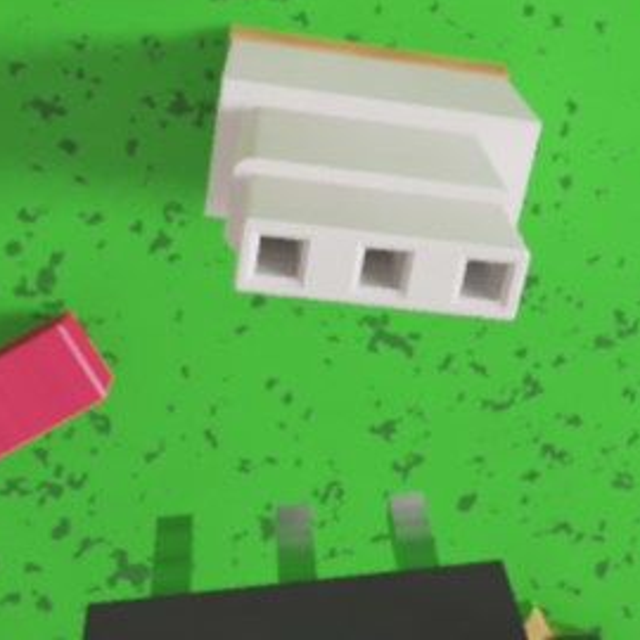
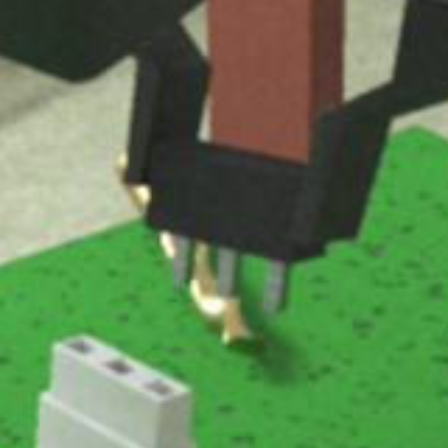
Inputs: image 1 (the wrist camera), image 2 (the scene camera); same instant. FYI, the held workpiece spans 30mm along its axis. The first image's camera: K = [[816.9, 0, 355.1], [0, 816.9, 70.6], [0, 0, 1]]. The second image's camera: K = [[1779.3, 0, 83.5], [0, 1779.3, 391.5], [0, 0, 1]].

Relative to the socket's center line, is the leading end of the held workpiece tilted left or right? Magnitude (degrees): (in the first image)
Left, 4°

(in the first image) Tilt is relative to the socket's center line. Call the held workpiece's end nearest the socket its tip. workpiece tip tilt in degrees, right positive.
-4

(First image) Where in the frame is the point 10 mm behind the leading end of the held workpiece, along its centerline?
(299, 610)

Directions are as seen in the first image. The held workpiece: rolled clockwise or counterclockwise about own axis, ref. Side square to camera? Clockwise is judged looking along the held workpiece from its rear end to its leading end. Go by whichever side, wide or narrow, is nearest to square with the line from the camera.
Clockwise

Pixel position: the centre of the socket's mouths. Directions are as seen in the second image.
(122, 366)

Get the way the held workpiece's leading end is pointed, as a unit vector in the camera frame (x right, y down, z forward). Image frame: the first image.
[-0.14, -0.38, 0.91]

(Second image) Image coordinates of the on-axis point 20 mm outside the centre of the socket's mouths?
(130, 276)

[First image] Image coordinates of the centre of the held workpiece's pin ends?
(292, 516)

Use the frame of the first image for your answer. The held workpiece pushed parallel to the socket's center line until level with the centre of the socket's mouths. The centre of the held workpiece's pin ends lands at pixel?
(292, 425)

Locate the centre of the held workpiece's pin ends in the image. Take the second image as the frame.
(227, 295)

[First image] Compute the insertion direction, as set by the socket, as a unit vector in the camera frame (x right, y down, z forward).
[-0.07, -0.29, 0.95]

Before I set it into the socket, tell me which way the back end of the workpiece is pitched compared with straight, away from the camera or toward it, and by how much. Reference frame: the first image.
Away from the camera by 6°

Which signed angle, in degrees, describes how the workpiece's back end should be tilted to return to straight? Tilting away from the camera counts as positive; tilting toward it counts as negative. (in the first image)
-6°

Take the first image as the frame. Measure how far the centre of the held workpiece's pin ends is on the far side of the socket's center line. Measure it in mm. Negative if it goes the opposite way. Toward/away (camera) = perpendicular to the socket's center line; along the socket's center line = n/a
20

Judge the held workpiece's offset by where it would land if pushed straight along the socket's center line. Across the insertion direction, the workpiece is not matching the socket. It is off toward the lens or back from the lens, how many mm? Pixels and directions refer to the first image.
Back from the lens, 20 mm.

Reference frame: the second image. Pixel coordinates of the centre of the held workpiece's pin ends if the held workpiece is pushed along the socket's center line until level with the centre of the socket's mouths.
(220, 354)

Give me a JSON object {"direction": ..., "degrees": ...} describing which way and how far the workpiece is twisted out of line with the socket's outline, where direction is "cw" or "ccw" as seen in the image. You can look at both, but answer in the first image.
{"direction": "ccw", "degrees": 8}

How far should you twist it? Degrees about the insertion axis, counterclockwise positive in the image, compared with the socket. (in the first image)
-8

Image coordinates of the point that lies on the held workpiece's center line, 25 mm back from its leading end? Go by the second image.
(240, 178)

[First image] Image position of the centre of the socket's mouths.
(382, 272)

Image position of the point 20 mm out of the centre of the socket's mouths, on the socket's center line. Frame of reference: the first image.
(405, 388)

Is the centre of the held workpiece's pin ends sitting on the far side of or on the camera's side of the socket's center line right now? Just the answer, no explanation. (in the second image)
Far side

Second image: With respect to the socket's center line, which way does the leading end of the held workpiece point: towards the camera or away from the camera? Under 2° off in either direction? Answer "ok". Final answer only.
Towards

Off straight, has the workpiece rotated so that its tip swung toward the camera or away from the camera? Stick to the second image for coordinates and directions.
Toward the camera
